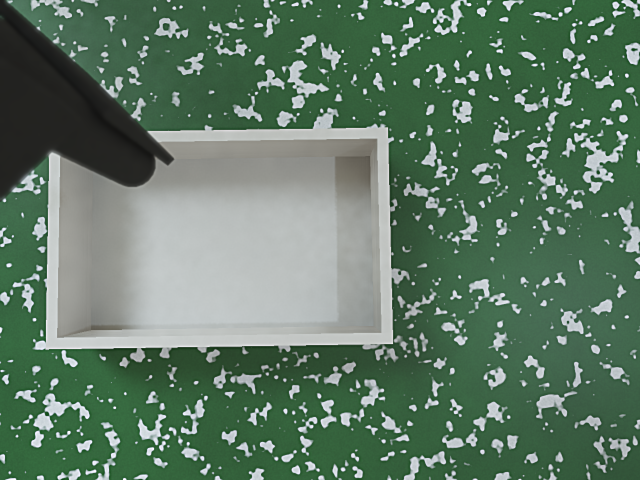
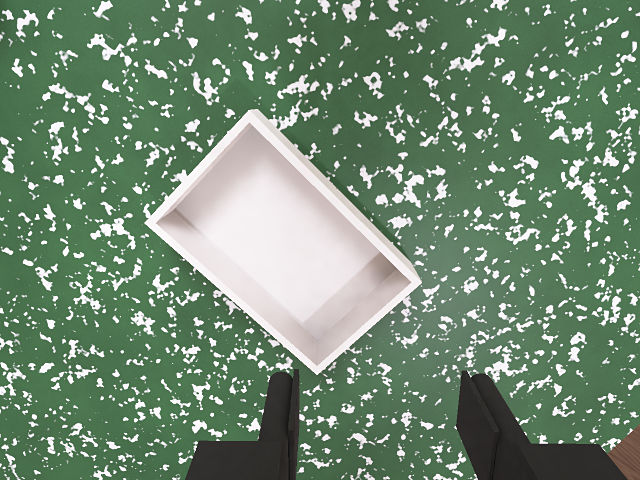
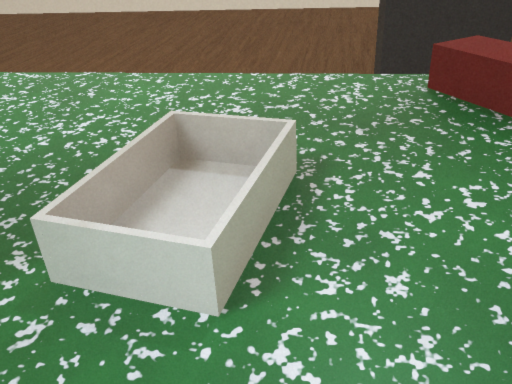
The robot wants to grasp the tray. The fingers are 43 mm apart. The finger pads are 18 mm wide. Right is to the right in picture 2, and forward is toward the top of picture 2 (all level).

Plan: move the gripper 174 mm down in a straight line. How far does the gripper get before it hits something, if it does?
About 124 mm
